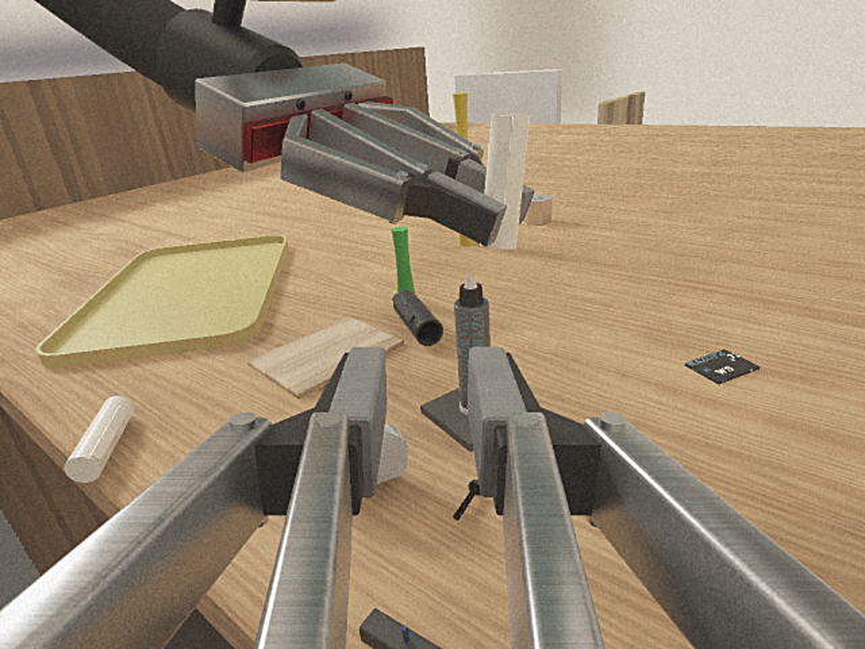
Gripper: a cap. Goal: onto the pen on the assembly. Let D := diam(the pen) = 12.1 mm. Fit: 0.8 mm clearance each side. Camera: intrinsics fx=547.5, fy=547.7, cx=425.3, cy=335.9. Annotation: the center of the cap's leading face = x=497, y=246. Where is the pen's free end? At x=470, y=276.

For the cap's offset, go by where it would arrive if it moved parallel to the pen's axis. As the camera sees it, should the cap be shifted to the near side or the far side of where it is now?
the far side

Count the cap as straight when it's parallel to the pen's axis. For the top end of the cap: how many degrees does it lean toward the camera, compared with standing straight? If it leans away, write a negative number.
-11°

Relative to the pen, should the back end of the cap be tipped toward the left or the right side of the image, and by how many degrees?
Toward the left side, 7 degrees

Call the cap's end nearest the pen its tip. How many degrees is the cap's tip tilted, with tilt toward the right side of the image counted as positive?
-7°

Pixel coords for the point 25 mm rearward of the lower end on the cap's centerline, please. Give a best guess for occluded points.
x=503, y=188

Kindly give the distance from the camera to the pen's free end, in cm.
26.1 cm

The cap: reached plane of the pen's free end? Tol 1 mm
no

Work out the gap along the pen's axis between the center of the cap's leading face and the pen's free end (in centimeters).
1.6

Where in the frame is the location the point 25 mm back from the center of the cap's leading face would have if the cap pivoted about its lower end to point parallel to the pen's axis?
x=496, y=190

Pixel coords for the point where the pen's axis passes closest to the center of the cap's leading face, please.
x=468, y=242

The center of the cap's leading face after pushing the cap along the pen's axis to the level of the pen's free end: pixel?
x=498, y=281
